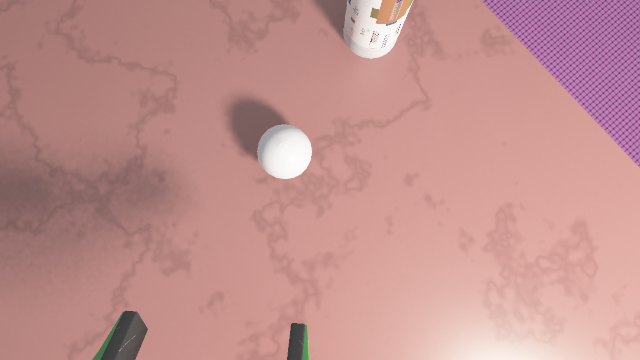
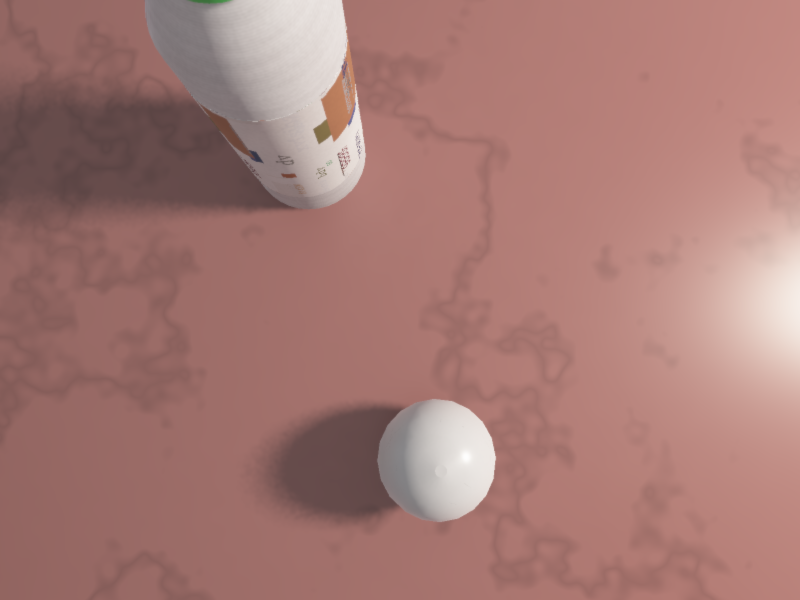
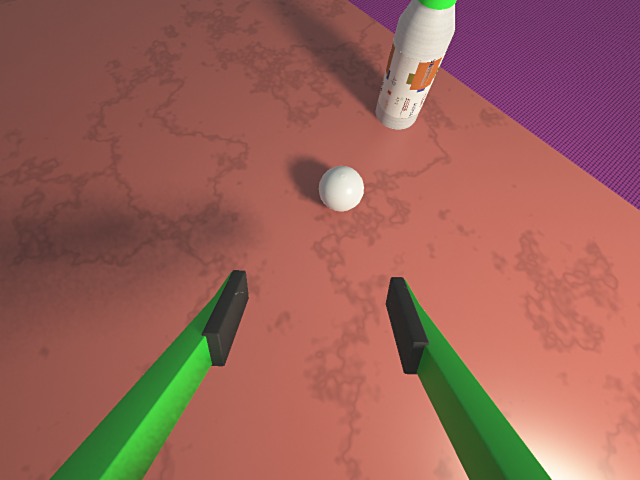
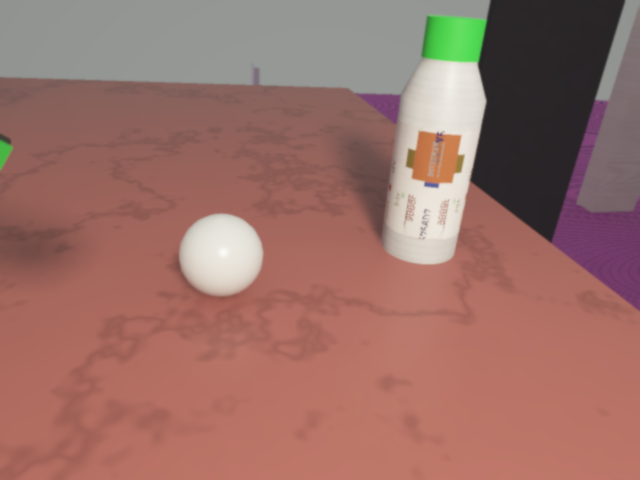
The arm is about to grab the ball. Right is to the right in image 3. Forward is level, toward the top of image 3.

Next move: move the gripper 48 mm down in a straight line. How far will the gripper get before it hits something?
All the way
